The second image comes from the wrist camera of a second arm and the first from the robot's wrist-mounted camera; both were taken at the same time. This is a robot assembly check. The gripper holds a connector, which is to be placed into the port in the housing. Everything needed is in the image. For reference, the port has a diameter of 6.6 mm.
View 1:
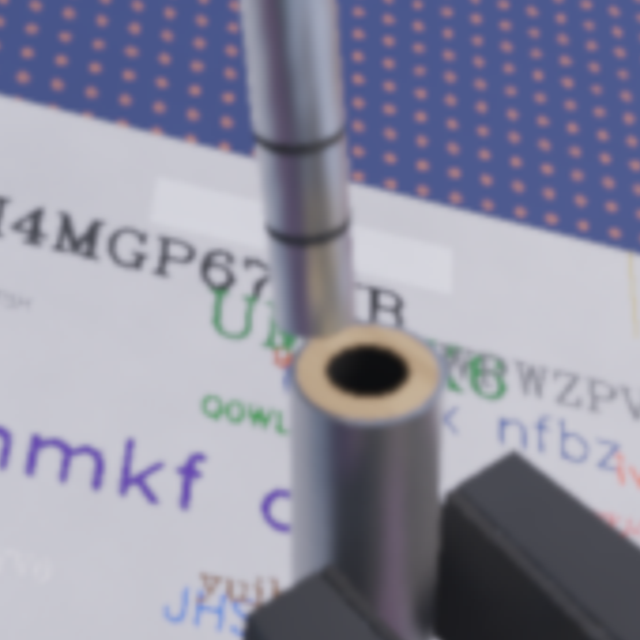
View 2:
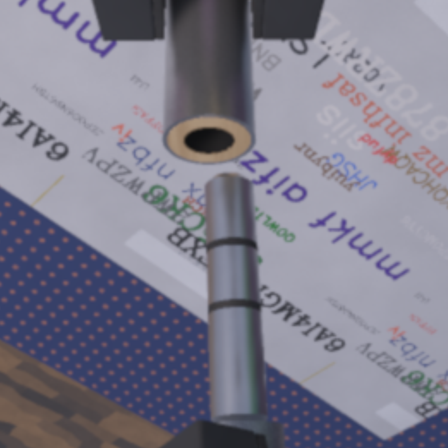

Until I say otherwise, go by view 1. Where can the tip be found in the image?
x=316, y=323
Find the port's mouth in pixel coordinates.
x=367, y=371
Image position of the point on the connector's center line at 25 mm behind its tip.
x=290, y=24
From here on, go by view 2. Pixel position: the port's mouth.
x=209, y=140
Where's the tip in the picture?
x=228, y=179
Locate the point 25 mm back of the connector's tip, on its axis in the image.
x=237, y=380
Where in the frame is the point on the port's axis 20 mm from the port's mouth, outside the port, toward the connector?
x=210, y=289
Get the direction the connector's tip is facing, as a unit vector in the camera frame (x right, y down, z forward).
[-0.03, -0.88, 0.48]
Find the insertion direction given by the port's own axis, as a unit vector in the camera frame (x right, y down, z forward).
[0.00, -0.83, 0.56]
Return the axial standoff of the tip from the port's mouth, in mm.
4.0 mm
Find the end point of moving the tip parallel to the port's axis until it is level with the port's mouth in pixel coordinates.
x=228, y=153
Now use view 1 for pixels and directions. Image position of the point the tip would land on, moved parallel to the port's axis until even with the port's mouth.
x=316, y=364
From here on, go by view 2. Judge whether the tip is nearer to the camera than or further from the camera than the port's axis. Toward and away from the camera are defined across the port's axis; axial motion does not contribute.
further
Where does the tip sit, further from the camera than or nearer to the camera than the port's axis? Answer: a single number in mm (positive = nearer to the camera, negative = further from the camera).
-3.1
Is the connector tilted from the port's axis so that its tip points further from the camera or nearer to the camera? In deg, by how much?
nearer, 5 degrees
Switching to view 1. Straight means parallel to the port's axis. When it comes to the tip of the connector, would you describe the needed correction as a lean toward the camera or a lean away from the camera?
Away
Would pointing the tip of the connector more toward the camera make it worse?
Yes
